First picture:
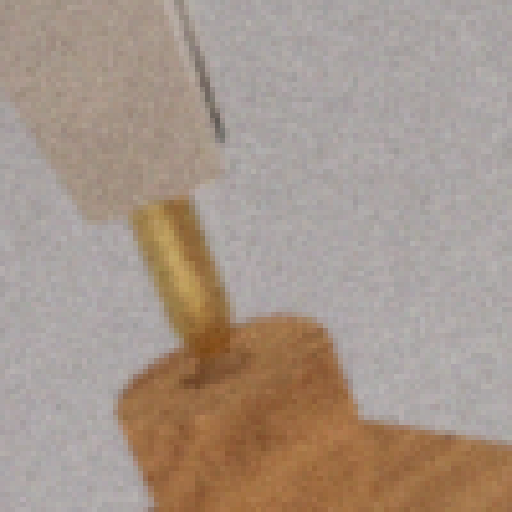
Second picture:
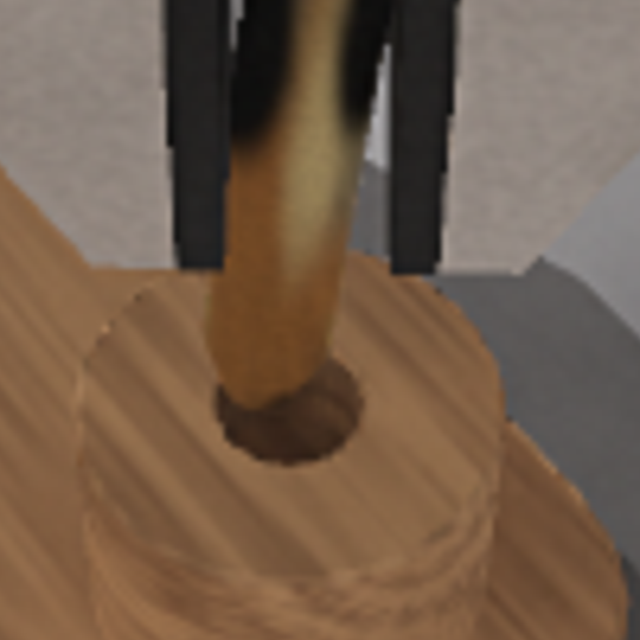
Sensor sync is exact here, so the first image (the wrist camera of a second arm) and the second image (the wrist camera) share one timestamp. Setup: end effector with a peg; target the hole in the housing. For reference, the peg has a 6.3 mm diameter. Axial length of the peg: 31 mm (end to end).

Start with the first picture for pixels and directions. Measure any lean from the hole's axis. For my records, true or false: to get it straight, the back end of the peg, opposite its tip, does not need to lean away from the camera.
True
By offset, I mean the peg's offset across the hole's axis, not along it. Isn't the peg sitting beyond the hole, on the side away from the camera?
No
